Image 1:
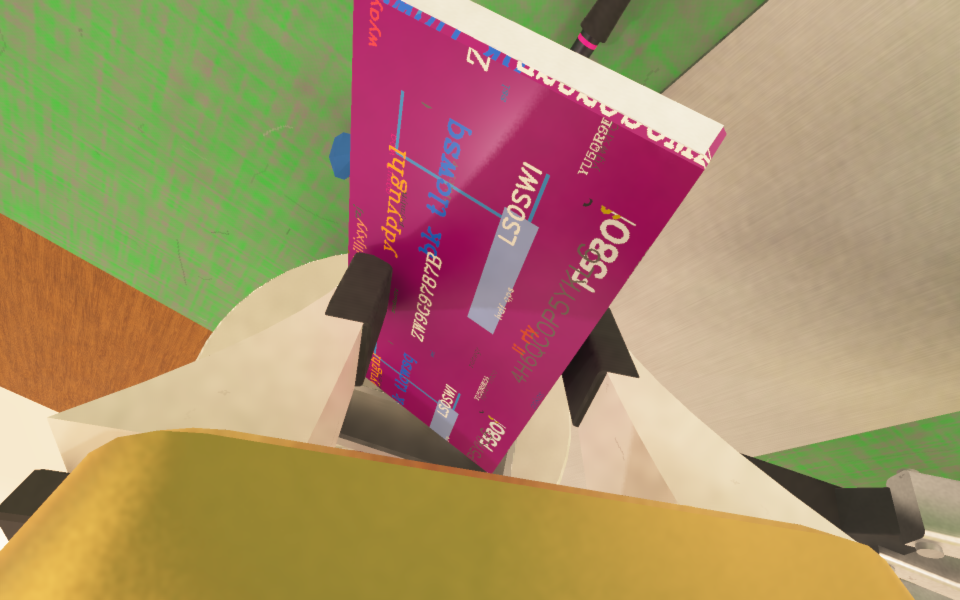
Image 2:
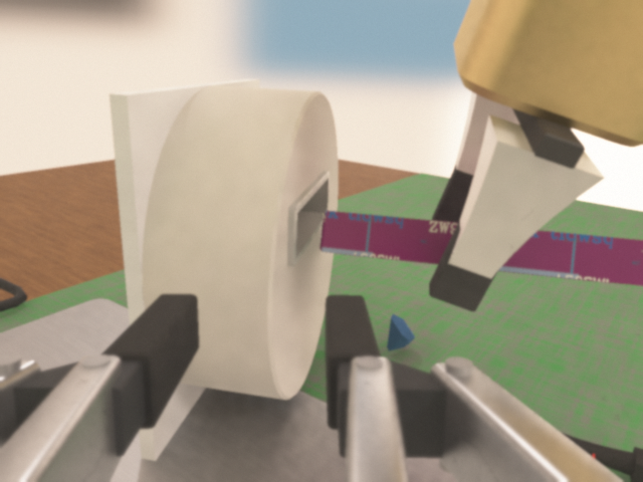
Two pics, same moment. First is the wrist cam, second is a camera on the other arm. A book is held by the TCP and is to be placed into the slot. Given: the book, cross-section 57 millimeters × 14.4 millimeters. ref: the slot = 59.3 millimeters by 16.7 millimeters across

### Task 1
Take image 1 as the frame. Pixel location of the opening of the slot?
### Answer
(416, 435)
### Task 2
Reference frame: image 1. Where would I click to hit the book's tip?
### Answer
(428, 401)
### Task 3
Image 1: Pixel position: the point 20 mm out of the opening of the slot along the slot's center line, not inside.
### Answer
(425, 405)
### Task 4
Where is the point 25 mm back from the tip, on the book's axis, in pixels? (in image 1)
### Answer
(442, 358)
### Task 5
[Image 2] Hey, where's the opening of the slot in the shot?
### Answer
(314, 213)
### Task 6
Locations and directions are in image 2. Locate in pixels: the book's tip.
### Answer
(332, 235)
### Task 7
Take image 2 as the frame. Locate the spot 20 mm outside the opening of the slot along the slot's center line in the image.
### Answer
(364, 218)
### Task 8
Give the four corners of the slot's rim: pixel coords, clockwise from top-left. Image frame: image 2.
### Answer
(328, 177), (327, 213), (296, 258), (297, 213)
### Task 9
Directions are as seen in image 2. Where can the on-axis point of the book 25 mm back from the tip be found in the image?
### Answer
(395, 241)
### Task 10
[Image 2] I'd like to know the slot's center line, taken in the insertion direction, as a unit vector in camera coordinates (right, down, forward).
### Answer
[-0.98, -0.10, 0.17]
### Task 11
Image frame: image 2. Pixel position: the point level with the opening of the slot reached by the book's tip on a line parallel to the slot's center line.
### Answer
(313, 233)
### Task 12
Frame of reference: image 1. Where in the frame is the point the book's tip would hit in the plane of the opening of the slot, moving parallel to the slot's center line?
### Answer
(425, 412)
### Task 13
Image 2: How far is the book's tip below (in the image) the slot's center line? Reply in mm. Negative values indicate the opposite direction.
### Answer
7.9
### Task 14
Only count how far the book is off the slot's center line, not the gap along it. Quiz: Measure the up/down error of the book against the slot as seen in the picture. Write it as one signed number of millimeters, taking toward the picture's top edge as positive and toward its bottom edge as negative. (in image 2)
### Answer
-7.9 mm
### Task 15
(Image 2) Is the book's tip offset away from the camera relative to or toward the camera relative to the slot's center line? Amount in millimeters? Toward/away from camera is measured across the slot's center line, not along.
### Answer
away, 2.2 mm
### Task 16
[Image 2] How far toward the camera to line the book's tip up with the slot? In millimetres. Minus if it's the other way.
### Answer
2.2
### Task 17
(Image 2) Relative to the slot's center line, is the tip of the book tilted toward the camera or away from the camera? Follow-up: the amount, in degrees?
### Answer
0 degrees
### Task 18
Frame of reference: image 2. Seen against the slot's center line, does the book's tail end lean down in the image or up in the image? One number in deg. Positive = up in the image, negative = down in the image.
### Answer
0
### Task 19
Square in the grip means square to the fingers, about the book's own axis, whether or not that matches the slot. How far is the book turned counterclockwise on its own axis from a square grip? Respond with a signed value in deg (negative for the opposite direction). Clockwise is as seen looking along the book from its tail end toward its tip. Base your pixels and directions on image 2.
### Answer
-30
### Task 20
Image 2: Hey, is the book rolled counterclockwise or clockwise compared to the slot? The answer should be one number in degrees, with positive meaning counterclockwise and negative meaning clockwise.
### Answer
-21
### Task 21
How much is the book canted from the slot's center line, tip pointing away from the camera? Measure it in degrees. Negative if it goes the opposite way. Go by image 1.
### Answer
0
